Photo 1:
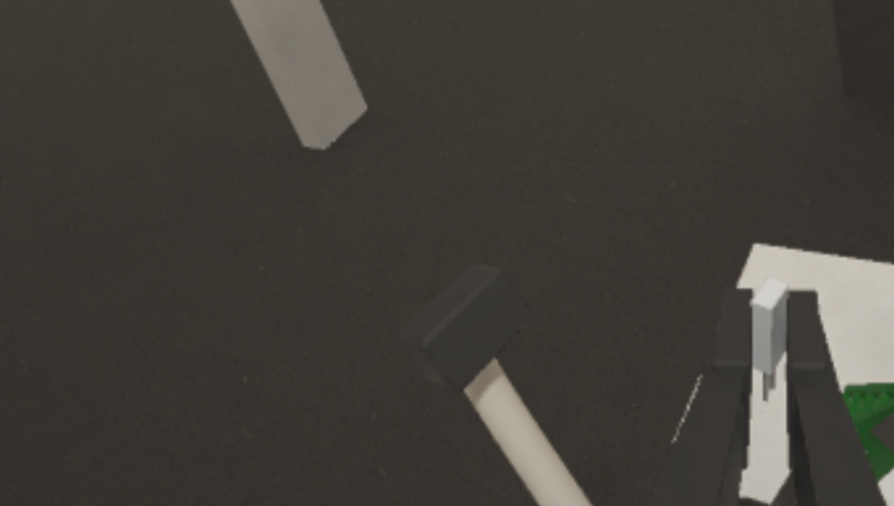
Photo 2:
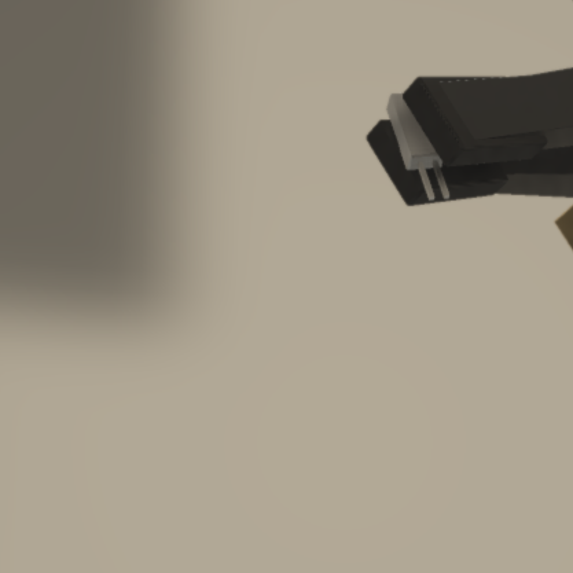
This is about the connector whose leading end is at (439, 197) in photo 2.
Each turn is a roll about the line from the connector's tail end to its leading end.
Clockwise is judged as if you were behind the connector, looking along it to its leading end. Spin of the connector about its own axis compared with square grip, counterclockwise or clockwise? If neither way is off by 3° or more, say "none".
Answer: Clockwise
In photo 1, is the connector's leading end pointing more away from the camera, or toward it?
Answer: Away
